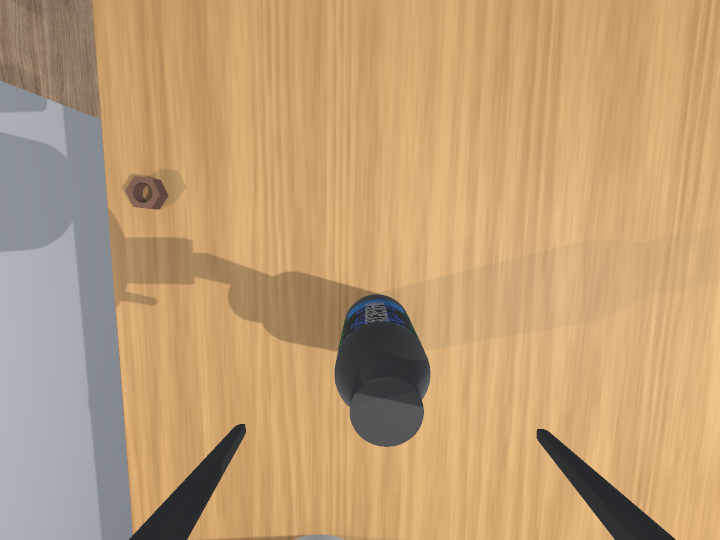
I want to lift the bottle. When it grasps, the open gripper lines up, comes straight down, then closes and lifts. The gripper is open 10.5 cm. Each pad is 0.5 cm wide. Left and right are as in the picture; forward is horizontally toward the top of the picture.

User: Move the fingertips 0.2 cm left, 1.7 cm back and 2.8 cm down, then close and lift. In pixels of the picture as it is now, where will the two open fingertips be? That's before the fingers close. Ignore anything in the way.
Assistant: (262, 427) and (498, 431)

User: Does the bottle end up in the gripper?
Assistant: No.

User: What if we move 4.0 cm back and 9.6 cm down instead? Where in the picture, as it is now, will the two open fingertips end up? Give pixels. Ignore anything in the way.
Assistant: (298, 401) and (461, 403)

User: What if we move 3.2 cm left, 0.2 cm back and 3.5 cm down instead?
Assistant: (202, 389) and (429, 393)
